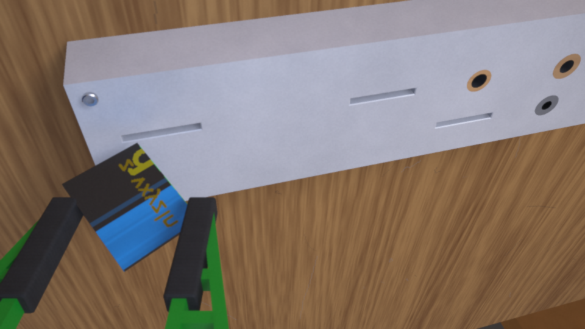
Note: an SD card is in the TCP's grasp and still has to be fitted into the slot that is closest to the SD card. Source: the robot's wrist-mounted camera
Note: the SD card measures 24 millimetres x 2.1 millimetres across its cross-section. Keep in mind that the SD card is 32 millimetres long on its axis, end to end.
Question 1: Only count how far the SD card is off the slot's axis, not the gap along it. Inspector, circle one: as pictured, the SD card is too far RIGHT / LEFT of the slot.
Left
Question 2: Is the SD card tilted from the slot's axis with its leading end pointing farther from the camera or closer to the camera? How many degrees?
closer, 11°
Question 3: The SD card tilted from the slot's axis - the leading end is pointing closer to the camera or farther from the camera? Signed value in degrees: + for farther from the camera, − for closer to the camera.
-11
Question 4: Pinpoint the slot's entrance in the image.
(162, 132)
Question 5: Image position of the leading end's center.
(101, 164)
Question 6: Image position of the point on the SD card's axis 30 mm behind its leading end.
(158, 239)
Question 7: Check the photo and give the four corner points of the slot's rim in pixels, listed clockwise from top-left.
(120, 136), (200, 123), (201, 129), (122, 142)
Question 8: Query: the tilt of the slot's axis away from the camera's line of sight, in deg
41°
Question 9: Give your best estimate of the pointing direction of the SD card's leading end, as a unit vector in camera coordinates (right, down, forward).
[-0.65, -0.69, 0.31]
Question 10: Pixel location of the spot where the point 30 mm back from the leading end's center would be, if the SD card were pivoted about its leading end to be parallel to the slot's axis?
(101, 246)
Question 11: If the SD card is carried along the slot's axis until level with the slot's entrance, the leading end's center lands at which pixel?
(101, 142)
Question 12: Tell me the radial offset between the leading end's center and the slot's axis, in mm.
18.4 mm
